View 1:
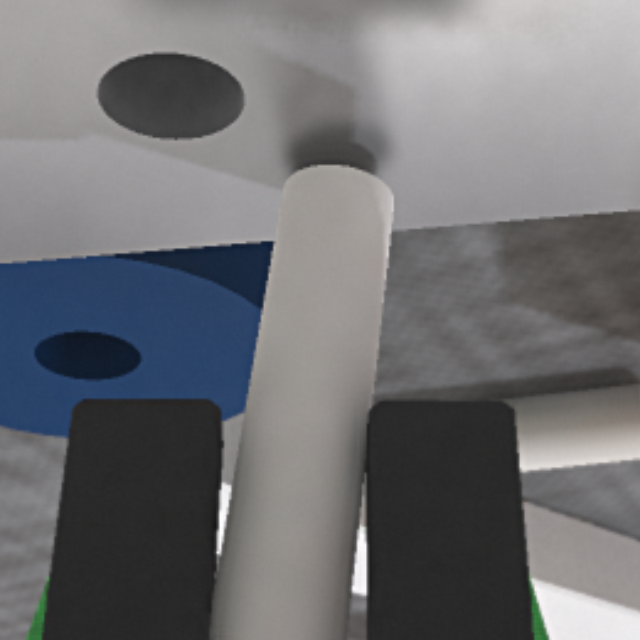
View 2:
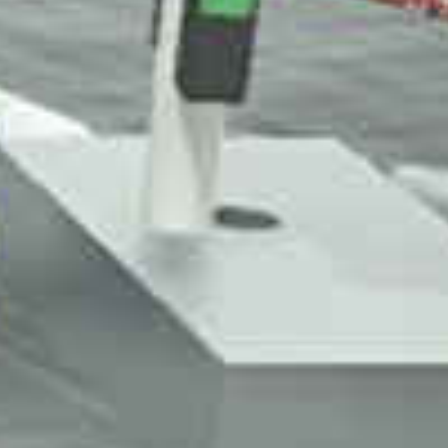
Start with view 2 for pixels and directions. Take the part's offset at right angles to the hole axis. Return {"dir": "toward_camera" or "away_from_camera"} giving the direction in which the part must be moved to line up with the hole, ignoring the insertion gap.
{"dir": "away_from_camera"}
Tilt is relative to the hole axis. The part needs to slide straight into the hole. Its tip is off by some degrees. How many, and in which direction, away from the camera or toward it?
7 degrees, toward the camera.
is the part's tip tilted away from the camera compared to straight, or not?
no
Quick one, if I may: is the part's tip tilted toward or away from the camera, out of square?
Toward
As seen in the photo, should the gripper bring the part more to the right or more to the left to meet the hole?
It should bring it more to the right.
